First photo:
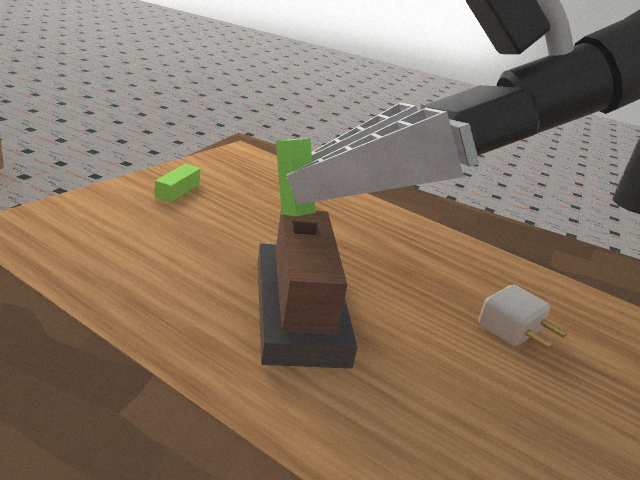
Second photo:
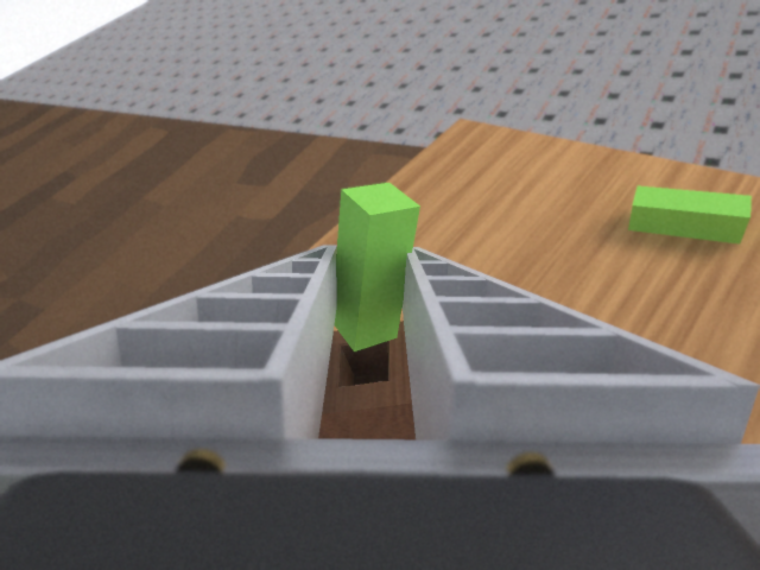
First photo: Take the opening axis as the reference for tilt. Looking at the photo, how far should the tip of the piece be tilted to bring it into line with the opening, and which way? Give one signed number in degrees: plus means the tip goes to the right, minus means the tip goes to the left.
-13°
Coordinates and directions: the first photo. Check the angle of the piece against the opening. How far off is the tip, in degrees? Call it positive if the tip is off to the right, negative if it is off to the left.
+13°
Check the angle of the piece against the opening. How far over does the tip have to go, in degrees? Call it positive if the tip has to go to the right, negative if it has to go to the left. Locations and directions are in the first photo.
-13°
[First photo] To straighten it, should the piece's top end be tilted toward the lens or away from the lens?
Toward the lens, 17 degrees.
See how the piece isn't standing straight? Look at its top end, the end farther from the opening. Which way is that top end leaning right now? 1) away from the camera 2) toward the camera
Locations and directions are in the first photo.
1
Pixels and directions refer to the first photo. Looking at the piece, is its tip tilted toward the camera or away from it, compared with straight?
toward
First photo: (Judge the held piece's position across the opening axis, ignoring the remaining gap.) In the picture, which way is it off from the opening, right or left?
left
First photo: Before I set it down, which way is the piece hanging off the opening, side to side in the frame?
Left
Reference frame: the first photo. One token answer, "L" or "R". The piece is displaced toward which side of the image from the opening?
L
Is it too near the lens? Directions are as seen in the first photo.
No
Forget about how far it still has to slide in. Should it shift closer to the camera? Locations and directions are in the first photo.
Yes
